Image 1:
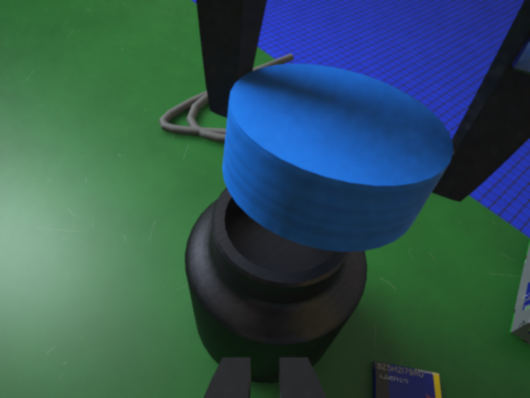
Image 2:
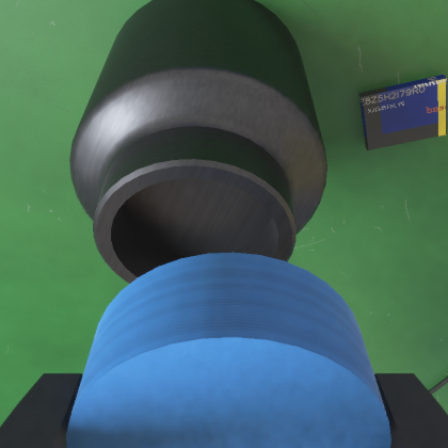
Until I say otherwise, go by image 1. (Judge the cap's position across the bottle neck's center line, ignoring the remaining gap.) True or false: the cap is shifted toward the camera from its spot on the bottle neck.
True
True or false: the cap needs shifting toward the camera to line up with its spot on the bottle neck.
False
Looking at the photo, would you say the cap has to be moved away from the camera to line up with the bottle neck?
Yes
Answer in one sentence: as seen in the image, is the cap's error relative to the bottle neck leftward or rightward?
Its error is rightward.
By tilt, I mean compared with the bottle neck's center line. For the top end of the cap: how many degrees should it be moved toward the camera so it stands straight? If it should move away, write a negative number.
+10.4°
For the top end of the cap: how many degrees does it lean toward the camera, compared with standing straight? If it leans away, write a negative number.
-10.4°
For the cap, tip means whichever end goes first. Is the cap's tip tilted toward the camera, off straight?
Yes.
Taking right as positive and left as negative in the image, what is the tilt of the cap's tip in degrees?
-2.1°
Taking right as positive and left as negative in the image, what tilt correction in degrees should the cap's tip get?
2.1°
